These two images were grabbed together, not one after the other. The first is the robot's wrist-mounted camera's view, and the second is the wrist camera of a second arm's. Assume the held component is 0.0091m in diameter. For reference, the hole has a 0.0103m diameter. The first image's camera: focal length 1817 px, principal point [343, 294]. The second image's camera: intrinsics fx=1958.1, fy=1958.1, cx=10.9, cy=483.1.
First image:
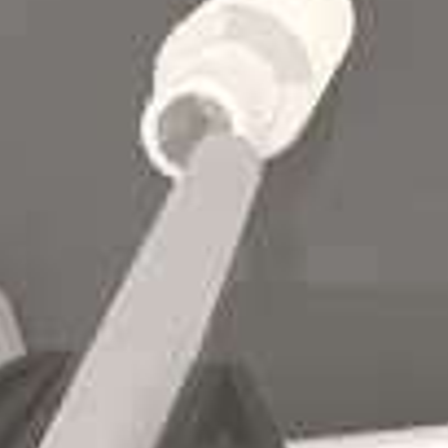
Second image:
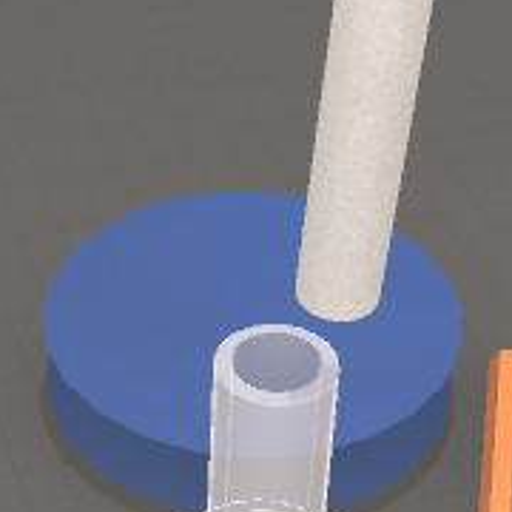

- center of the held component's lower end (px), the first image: [225, 167]
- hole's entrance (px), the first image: [194, 132]
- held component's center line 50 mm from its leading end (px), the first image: [164, 305]
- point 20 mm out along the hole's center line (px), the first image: [166, 166]
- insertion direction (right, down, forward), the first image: [0.09, -0.29, 0.95]
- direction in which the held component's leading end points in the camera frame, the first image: [0.06, -0.33, 0.94]
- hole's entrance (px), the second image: [276, 361]
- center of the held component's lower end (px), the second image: [337, 292]
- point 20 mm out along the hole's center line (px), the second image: [286, 219]
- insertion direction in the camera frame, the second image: [0.04, 0.71, 0.70]
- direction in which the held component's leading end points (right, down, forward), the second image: [0.00, 0.68, 0.73]
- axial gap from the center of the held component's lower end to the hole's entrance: 11 mm
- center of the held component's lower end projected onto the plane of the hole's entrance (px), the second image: [330, 369]
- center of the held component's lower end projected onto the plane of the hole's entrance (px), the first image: [238, 149]

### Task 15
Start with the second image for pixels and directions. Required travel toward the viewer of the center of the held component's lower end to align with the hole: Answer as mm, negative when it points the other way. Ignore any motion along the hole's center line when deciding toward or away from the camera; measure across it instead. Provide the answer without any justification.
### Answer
-1

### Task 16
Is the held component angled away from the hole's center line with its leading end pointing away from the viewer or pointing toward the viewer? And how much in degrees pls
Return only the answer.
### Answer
away, 2°

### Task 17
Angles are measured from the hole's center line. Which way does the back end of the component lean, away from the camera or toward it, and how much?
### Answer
Toward the camera, 2 degrees.

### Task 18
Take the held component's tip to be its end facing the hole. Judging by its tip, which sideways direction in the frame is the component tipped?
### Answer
Left

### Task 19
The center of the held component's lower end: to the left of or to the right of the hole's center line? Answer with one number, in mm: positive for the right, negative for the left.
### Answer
+6

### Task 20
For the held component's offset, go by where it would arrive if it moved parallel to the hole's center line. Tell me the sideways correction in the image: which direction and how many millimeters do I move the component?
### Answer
Left, 6 mm

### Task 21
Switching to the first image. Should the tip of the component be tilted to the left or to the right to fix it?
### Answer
The tip should be tilted to the right.

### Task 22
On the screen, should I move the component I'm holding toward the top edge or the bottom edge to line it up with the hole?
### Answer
top

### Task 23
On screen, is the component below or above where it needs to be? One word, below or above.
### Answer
below
